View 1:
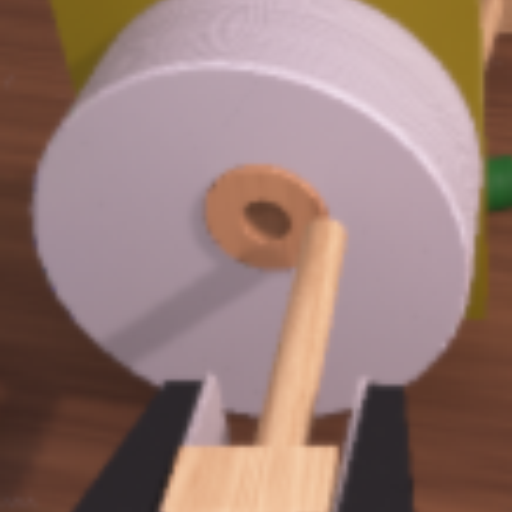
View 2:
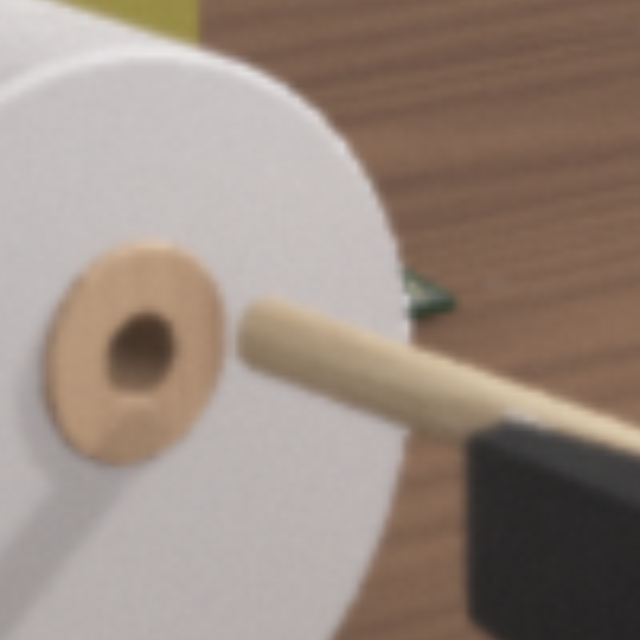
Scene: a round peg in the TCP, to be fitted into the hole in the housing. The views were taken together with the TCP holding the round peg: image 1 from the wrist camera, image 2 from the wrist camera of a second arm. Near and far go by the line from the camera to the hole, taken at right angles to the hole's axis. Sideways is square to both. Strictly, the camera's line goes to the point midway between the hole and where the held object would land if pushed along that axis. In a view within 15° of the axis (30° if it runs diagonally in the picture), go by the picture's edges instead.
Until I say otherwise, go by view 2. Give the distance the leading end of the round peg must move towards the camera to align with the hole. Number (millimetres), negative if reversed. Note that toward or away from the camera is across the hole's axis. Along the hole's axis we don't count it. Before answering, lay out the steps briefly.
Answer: View 2: tip at (263, 333), hole at (141, 356)
View 1: tip at (325, 235), hole at (265, 222)
Let g be the gap along the axis, d the offset away from view 2's camera, and s the offset downward in view 2
s ≈ -5.5 mm
In view 2 it looks 8.4 mm out along the axis: 0.66 g + 0.75 d + 0.01 s = 8.4
In view 1 it looks 8.6 mm across the axis (right is positive): 0.99 d - 0.15 s = 8.6
Solving: g = 3.9 mm, d = 7.9 mm
Answer: 7.9

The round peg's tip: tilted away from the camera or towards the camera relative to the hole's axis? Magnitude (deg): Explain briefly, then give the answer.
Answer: If it were straight, the round peg would be seen about 43° from end-on
It's seen about 44° from end-on
Its tail end leans 44 - 43 = 1° away from the camera, so its tip points towards the camera
Answer: towards, 1 degree

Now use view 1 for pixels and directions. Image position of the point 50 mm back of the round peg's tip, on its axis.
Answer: (272, 487)

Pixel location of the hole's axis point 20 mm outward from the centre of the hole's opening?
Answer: (237, 305)

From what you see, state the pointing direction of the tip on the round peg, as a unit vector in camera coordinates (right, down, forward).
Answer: [-0.02, -0.65, 0.76]

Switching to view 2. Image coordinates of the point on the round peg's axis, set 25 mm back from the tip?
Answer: (476, 413)

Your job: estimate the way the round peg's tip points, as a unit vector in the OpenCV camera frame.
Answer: [-0.66, -0.35, 0.66]

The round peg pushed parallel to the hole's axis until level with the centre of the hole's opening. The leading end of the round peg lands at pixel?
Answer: (233, 321)

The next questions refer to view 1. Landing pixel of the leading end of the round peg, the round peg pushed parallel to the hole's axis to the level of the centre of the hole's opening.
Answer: (329, 220)

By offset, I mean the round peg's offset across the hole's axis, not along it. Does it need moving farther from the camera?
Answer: Yes.

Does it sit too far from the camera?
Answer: No.
